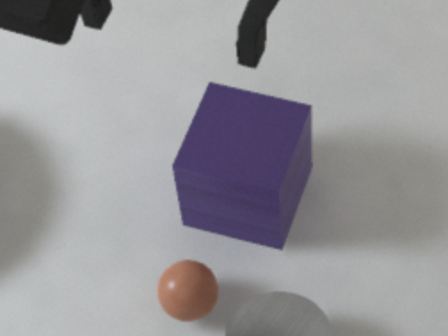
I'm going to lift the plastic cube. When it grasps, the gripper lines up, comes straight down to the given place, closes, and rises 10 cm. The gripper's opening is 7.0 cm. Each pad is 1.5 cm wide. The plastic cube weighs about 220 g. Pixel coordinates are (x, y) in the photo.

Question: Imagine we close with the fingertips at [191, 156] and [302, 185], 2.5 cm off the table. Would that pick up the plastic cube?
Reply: Yes
